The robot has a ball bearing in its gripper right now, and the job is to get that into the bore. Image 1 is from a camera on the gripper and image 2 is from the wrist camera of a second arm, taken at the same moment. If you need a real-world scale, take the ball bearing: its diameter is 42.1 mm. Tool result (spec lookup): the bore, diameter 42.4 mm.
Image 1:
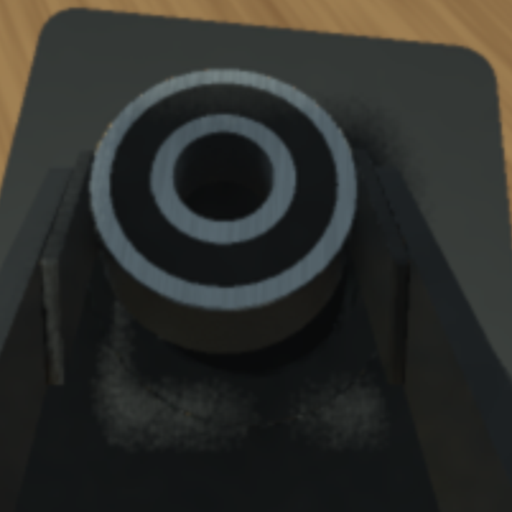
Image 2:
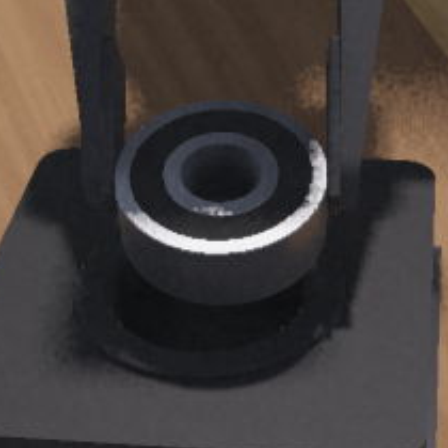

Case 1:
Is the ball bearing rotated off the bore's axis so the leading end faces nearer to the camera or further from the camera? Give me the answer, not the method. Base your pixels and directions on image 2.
further
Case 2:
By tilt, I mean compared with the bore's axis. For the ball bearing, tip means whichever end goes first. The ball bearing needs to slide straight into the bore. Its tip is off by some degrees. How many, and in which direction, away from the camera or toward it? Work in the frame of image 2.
12.7 degrees, away from the camera.
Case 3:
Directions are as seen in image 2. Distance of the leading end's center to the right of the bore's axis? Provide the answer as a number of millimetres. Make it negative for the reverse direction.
+4.3
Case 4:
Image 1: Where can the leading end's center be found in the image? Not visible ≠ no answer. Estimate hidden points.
(223, 223)
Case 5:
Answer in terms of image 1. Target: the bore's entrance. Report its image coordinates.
(244, 243)
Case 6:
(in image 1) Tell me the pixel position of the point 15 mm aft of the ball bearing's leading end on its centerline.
(223, 175)
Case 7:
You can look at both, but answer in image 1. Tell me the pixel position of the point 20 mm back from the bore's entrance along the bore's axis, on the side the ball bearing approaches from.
(249, 211)
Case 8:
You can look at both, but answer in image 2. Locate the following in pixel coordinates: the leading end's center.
(224, 225)
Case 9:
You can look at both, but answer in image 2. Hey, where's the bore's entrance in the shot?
(208, 284)
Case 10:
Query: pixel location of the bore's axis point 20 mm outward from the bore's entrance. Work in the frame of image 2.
(201, 205)
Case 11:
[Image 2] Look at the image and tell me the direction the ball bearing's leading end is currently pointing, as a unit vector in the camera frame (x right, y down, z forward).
[0.00, 0.57, 0.82]
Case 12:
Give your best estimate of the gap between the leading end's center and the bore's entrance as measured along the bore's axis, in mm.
14.8 mm
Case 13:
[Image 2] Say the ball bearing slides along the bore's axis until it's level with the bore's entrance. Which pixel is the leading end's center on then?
(228, 282)
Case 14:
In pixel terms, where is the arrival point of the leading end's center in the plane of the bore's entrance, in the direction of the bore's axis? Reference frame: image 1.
(221, 246)
